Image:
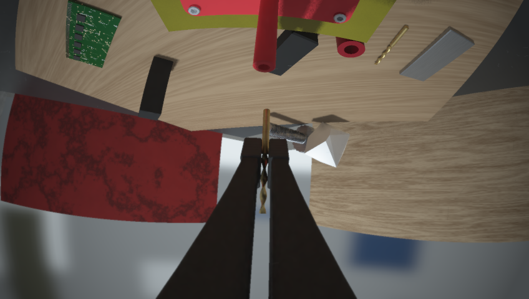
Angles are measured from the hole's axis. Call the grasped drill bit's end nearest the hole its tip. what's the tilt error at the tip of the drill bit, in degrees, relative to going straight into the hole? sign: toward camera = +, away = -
-2°
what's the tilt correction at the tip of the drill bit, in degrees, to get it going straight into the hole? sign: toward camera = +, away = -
+2°
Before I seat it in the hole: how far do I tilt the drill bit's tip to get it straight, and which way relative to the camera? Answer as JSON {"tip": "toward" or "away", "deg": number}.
{"tip": "toward", "deg": 2}
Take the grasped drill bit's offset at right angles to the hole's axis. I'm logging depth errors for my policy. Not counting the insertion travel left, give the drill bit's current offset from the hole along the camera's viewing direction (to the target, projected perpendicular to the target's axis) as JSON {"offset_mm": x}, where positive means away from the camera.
{"offset_mm": 40.3}
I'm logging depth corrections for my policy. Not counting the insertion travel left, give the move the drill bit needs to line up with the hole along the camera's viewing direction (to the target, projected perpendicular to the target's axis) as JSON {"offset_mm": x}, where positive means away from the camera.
{"offset_mm": -40.3}
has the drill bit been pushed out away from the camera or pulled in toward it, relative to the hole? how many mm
pushed out away from the camera, 40.3 mm
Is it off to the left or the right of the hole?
right
